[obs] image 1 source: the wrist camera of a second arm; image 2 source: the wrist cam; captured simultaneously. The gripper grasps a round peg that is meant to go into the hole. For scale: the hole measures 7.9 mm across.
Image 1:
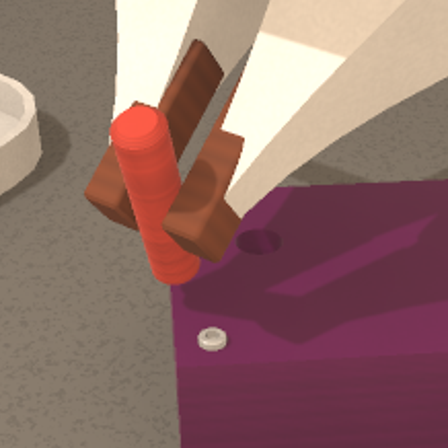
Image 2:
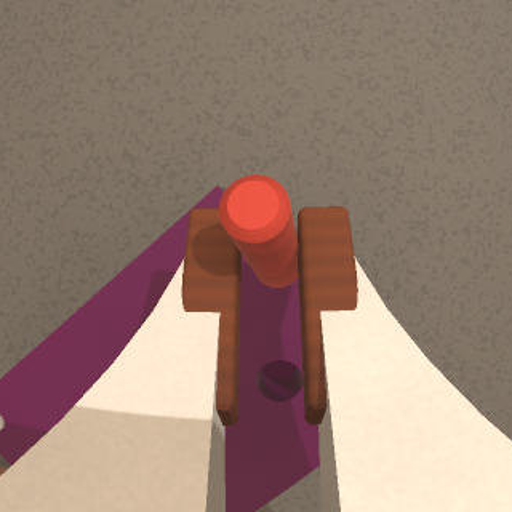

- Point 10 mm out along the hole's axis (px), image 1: [259, 186]
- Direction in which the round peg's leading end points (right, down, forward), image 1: [0.12, 0.45, 0.88]
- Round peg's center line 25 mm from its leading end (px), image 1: [144, 148]
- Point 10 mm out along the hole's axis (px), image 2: [281, 403]
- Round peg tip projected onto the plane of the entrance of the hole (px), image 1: [178, 301]
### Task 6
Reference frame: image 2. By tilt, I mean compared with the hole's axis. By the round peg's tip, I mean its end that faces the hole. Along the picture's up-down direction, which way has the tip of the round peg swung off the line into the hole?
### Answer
Downward
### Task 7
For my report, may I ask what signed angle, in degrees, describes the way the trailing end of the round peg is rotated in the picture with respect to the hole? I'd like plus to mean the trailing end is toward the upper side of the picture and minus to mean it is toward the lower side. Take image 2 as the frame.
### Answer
+19°
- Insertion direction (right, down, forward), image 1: [0.00, 0.72, 0.69]
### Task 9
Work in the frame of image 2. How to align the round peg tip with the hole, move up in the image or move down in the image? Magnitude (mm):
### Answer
Down, 21.4 mm
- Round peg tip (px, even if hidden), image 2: [278, 266]
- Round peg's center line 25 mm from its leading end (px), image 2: [258, 218]
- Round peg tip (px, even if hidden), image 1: [177, 269]
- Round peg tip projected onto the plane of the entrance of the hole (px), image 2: [277, 261]
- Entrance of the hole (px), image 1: [259, 241]
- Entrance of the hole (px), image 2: [279, 381]
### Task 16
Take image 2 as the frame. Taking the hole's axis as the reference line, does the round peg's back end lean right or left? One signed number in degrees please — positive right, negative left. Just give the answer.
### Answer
-6
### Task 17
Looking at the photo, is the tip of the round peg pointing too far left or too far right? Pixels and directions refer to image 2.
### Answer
It's pointing too far right.
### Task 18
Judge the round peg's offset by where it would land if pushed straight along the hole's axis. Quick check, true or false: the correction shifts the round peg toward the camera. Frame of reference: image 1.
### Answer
False
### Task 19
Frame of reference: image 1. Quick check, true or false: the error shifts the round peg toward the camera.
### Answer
True
